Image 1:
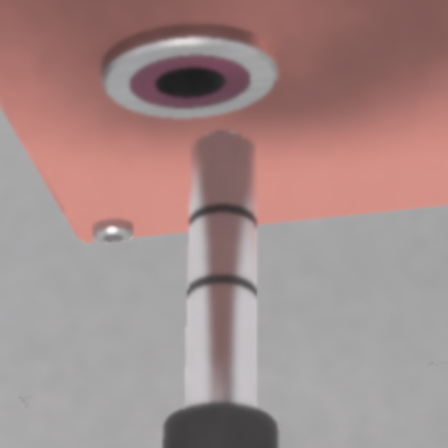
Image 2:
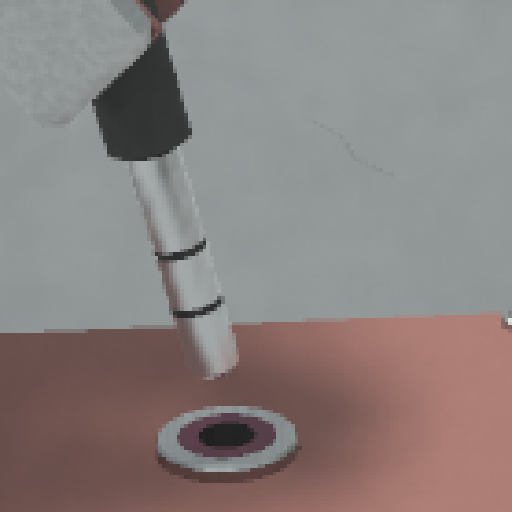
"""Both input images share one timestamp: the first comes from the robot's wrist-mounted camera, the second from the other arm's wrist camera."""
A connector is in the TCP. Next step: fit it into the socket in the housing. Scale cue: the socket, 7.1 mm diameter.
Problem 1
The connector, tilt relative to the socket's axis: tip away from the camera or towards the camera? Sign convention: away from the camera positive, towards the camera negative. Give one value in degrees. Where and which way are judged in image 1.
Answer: 11
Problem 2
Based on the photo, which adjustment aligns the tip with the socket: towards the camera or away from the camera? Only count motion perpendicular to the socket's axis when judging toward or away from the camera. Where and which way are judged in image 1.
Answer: away
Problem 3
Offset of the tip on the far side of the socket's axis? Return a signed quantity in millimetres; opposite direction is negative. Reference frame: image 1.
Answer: -1.3
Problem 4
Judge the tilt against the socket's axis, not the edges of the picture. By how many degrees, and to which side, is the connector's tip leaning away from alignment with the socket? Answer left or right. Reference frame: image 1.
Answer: 4 degrees, right
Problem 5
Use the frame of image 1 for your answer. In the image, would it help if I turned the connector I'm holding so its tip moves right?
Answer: No
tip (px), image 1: (223, 143)
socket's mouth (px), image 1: (190, 82)
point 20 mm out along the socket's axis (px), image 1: (200, 273)
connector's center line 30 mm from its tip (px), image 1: (220, 428)
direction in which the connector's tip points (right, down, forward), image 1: [0.01, -0.77, 0.64]
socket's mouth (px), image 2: (226, 435)
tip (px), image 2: (216, 370)
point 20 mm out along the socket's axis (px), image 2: (218, 283)
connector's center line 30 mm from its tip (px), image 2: (149, 141)
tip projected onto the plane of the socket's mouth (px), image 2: (219, 424)
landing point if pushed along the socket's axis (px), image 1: (219, 75)
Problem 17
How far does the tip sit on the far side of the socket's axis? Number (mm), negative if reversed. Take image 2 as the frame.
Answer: 3.1
